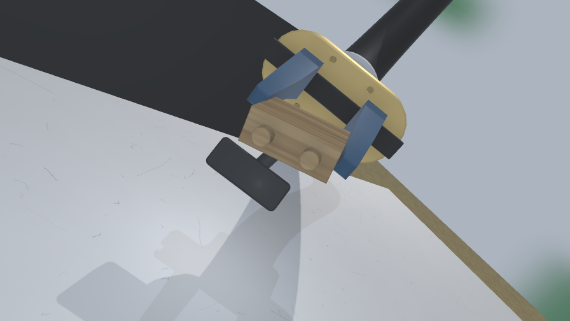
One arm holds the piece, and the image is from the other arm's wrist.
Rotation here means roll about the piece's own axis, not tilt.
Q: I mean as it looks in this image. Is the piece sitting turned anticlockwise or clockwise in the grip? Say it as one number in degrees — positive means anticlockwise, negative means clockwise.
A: 14
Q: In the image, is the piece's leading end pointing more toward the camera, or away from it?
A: Toward
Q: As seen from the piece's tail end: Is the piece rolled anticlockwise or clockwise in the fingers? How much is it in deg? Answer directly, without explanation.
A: Clockwise, 14°
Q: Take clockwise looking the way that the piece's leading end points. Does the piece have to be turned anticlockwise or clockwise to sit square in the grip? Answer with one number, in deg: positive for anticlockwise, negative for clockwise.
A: 14
